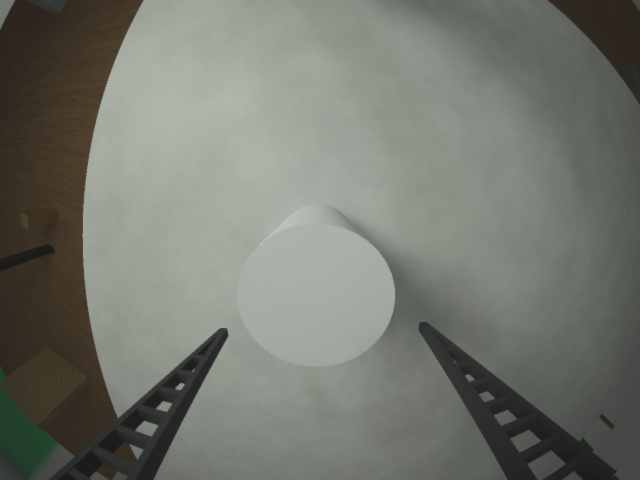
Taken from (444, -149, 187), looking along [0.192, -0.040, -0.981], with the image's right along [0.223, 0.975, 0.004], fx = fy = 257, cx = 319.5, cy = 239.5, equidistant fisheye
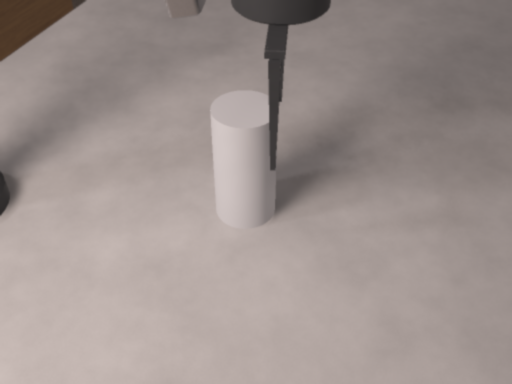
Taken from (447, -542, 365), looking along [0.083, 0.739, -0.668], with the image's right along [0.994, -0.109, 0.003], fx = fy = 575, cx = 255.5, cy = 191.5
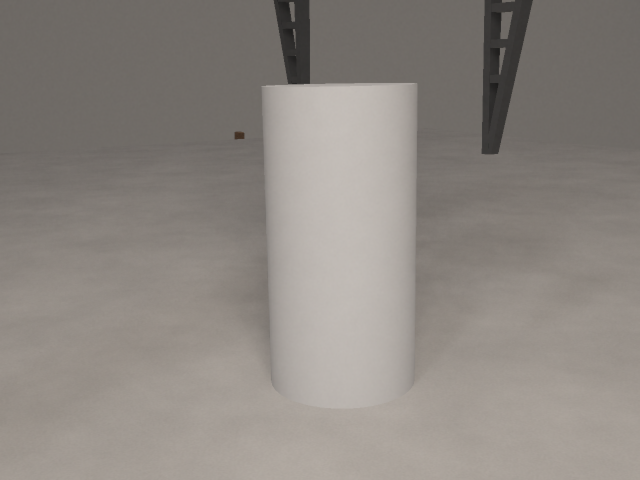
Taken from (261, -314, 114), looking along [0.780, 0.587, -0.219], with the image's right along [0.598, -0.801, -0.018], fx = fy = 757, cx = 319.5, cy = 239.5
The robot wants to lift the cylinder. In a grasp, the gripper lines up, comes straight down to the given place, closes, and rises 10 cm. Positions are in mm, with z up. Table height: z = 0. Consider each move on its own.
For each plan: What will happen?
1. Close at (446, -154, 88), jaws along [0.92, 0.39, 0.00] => A finger hits the cylinder on the way in.
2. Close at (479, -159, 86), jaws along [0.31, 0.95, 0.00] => It's held firmly, and lifts cleanly.
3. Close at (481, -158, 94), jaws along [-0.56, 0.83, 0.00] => It's held firmly, and lifts cleanly.
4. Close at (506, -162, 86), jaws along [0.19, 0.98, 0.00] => It slips out as the fingers close.
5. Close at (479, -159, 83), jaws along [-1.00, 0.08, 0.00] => It's held firmly, and lifts cleanly.
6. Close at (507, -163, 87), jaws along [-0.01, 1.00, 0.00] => It slips out as the fingers close.
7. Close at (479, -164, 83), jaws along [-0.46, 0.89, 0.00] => It's held firmly, and lifts cleanly.
